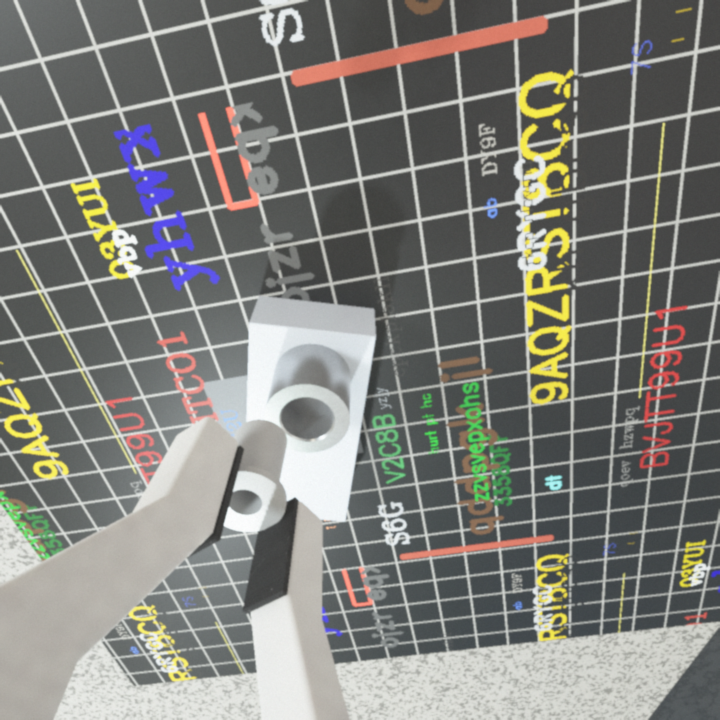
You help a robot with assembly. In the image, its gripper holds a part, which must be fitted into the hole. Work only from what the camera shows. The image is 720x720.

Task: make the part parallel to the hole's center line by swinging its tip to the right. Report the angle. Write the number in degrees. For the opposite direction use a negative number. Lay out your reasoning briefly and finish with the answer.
Tip at [261, 440]
20 mm back along its center line: [246, 497]
If it were straight, that would be at [248, 498]
The difference has a component of 2.0 px to the left
At about 4.56 px/mm, that's 2.0 / 4.56 = 0.4 mm
Its rear end leans asin(0.4 / 20) = 1° that way, so its tip points to the right
So: -1
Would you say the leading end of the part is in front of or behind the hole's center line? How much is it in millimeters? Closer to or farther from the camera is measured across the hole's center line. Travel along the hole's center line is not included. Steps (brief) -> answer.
Tip at [261, 440], hole at [307, 420]
Gap along the axis ≈ 27.3 mm
Pushed straight in, it lands at [275, 380]
Its miss has a component of 33.8 px toward the viewer
Scale that way ≈ 2.67 px/mm
Offset = 33.8 / 2.67 = 12.7 mm
So: in front, 12.7 mm
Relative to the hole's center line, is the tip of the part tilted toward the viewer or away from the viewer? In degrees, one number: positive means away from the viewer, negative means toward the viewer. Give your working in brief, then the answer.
If it were straight, the part would be seen about 41° from end-on
It's seen about 40° from end-on
Its rear end leans 41 - 40 = 1° toward the viewer, so its tip points away from the viewer
So: 1
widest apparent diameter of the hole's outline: 53 px
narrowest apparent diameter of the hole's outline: 42 px
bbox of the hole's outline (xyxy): [280, 398, 333, 440]
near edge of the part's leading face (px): [264, 419]
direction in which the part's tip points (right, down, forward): [0.02, -0.49, 0.87]
